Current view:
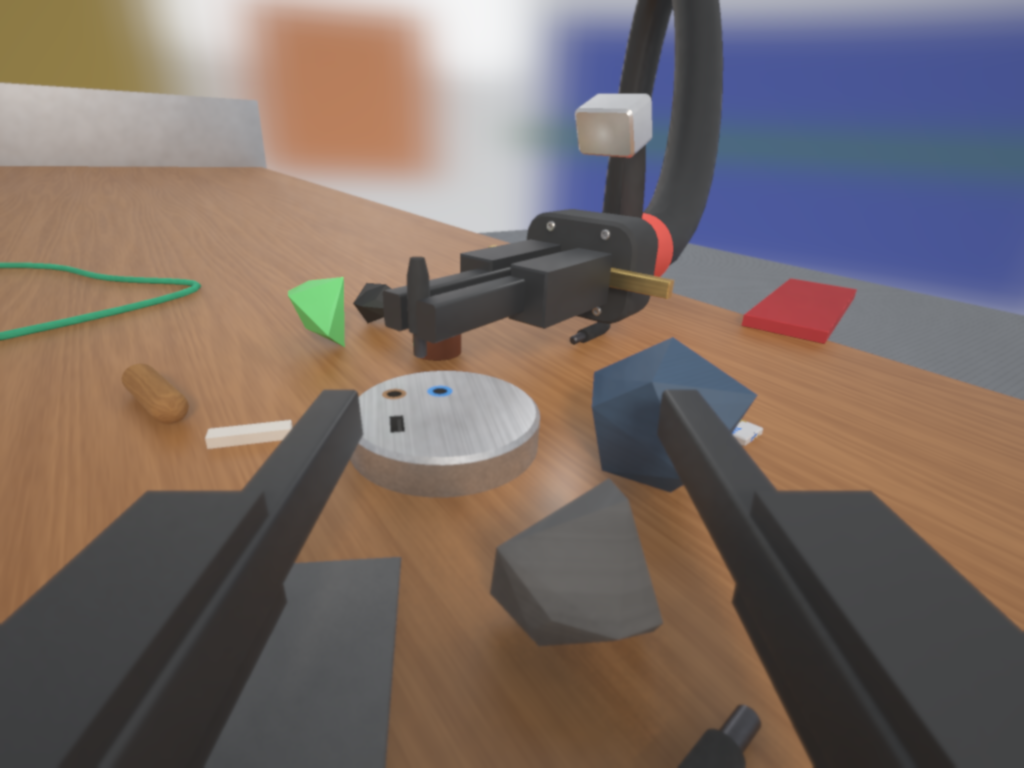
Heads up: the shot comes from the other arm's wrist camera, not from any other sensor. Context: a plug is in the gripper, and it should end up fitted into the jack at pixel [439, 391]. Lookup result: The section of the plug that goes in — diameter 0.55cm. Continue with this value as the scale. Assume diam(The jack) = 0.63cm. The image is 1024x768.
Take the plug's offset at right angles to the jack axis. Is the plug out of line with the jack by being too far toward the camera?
No
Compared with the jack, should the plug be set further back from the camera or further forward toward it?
Further forward
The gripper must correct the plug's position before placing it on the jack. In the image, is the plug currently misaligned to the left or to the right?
To the left
